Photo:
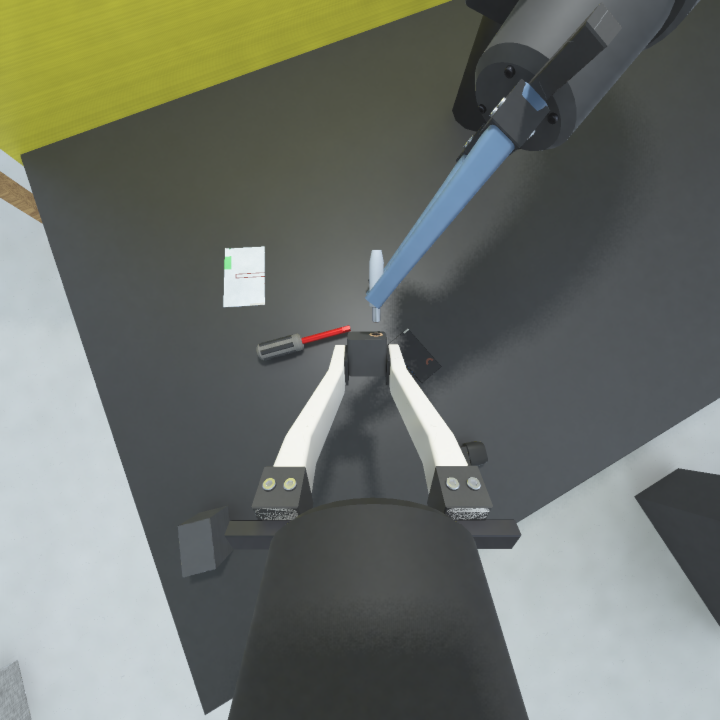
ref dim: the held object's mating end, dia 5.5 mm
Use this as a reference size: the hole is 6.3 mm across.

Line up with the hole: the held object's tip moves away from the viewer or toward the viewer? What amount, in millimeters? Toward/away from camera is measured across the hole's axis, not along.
Hard to tell from this view: probably between 3.0 mm toward and 8.0 mm away. A closer look or another angle would help.
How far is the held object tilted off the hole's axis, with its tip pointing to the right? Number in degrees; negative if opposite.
0
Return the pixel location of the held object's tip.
(376, 322)
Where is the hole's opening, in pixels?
(376, 334)
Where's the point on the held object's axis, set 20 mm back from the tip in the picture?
(376, 291)
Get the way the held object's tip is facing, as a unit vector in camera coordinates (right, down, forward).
[0.02, 0.93, 0.36]
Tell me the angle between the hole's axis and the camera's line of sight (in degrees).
74 degrees
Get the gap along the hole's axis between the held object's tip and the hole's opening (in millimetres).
8.7 mm
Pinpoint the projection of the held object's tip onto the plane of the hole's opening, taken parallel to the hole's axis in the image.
(376, 334)
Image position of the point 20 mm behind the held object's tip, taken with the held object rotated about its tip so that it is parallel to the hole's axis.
(376, 291)
